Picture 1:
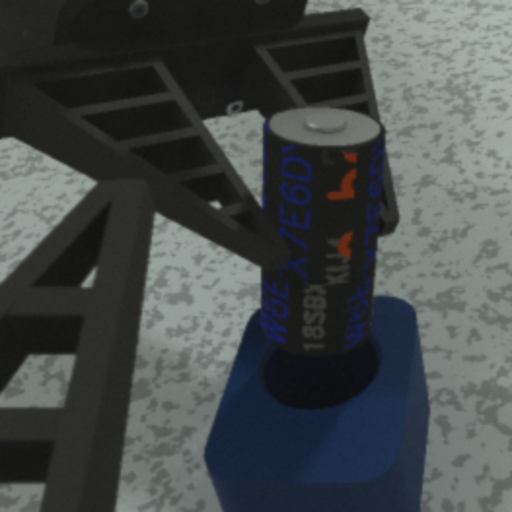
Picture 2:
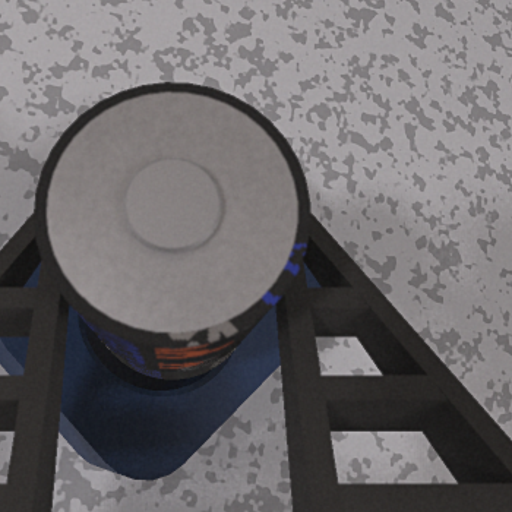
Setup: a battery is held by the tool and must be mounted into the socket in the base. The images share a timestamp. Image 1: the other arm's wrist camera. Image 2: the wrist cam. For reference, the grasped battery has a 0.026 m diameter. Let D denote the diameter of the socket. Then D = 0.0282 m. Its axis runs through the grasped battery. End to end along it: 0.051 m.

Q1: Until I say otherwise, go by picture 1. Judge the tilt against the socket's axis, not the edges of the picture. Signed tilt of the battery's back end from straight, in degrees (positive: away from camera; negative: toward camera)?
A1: +8°

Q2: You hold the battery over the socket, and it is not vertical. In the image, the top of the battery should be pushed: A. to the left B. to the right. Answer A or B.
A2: A

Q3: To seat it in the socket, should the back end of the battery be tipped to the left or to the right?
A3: left

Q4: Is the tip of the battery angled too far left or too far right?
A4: Too far left

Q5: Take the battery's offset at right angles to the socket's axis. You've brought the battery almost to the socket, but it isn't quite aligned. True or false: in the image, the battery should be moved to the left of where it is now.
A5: True

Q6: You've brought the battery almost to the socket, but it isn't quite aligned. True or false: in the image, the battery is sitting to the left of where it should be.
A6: False
